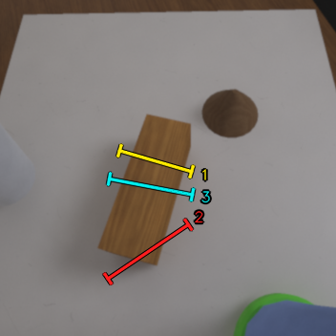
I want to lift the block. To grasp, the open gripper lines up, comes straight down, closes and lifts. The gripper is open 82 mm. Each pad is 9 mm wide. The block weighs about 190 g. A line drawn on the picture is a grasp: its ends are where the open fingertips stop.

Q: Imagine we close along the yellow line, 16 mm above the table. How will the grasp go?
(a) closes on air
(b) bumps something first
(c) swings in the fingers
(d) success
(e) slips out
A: d
